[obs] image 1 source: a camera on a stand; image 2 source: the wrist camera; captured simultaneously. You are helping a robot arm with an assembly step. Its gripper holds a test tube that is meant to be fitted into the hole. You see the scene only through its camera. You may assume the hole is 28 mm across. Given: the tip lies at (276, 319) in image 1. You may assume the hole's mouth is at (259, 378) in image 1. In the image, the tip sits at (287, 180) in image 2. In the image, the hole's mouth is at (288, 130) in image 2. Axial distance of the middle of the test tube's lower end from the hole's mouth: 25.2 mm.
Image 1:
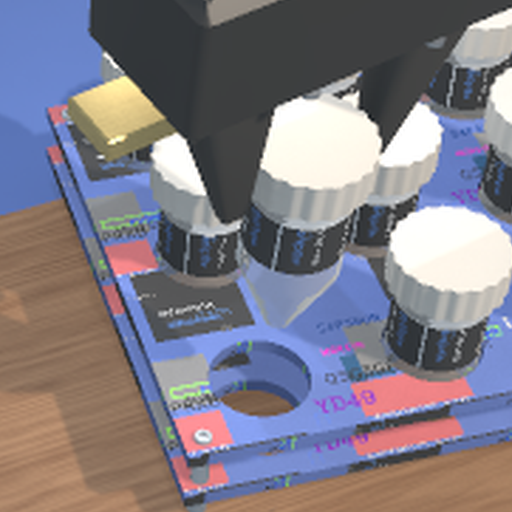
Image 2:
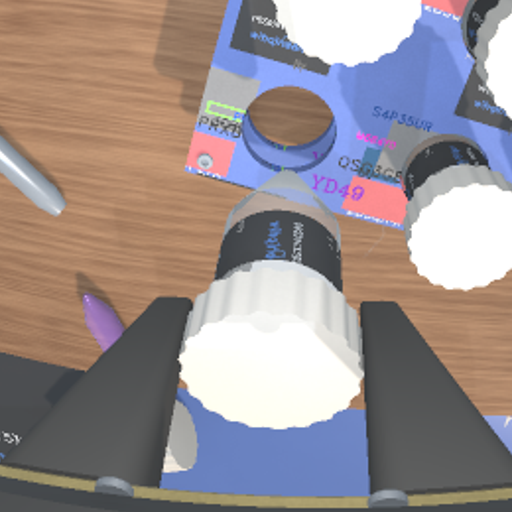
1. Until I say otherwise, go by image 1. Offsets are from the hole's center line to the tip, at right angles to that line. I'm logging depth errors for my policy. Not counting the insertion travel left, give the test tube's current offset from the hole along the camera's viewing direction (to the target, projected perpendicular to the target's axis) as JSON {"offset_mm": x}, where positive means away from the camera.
{"offset_mm": -2.0}
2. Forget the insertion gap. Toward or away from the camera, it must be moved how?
Away from the camera
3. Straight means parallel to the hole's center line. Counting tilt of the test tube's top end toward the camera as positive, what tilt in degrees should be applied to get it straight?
-4°
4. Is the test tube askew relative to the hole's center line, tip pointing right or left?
Left
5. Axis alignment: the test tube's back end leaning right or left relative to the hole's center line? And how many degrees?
3° right
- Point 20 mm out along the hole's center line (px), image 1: (266, 326)
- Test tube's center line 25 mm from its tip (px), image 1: (289, 254)
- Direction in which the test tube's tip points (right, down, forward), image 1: [-0.06, 0.62, 0.78]
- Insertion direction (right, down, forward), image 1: [-0.02, 0.68, 0.73]
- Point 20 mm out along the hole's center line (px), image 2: (286, 160)
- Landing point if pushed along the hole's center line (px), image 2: (290, 140)
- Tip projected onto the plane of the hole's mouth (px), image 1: (268, 384)
